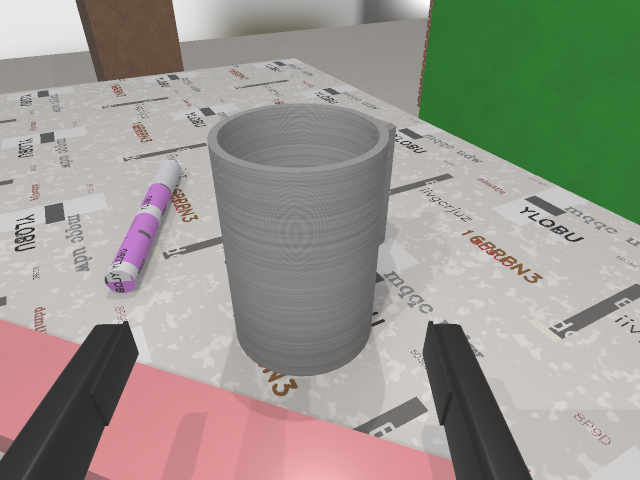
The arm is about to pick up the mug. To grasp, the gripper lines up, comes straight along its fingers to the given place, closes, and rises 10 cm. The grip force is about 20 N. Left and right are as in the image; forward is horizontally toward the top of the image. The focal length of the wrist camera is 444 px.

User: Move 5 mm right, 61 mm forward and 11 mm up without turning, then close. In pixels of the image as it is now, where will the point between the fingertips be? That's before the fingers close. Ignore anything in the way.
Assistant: (305, 185)

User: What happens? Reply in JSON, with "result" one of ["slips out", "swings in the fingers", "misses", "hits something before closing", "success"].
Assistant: {"result": "slips out"}

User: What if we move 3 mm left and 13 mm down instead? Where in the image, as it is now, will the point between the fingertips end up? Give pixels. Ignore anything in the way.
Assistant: (271, 371)

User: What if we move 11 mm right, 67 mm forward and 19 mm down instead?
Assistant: (321, 244)

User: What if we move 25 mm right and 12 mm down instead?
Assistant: (374, 368)

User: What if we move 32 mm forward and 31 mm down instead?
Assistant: (290, 328)

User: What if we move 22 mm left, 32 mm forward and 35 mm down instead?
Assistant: (229, 338)

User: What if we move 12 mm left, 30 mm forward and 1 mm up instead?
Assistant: (249, 260)
